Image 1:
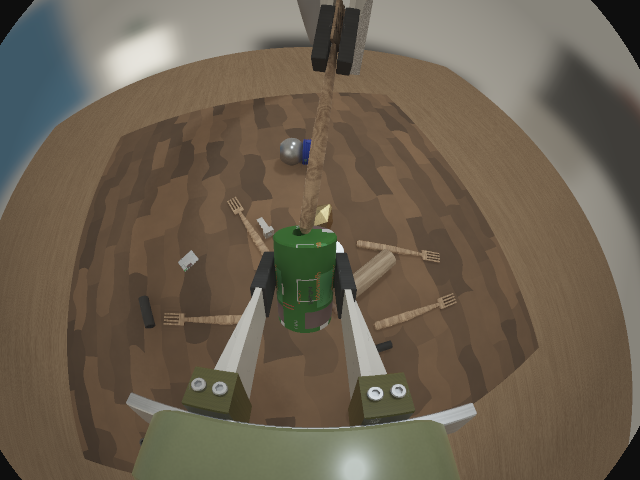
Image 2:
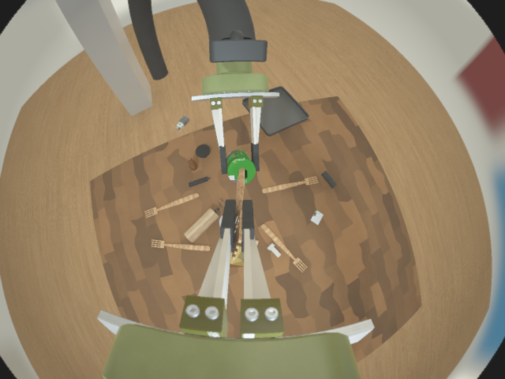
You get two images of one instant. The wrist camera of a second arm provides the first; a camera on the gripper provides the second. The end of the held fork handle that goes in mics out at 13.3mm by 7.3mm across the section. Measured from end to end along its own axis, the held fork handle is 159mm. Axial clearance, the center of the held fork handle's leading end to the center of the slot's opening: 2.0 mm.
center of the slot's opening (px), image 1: (299, 232)
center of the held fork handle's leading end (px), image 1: (305, 231)
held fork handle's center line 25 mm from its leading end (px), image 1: (311, 192)
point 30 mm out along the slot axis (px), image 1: (299, 186)
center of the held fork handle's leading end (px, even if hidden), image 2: (241, 171)
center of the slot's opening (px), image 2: (244, 174)
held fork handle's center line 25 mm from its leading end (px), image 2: (241, 177)
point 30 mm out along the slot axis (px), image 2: (247, 181)
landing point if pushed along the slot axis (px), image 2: (241, 171)
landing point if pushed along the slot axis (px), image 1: (305, 234)
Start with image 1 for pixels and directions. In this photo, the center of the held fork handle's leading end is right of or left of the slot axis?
right
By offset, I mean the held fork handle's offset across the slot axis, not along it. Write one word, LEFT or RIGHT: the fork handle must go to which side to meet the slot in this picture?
LEFT
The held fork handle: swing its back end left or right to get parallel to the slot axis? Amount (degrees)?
8° left
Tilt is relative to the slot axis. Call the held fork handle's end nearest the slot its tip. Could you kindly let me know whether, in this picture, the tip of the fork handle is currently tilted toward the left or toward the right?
The tip is tilted toward the left.
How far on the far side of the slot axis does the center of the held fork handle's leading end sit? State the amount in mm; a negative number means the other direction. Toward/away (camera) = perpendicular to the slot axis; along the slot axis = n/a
-5.3
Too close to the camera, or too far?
Too close.
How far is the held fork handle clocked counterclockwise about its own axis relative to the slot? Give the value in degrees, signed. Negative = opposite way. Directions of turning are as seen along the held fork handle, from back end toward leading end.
-19
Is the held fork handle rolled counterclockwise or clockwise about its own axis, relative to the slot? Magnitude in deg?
19° clockwise
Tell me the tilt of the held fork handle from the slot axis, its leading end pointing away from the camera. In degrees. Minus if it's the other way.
-1
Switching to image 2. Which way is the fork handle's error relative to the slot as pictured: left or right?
Left
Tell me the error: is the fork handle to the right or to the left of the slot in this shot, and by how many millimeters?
To the left, 2.7 millimeters
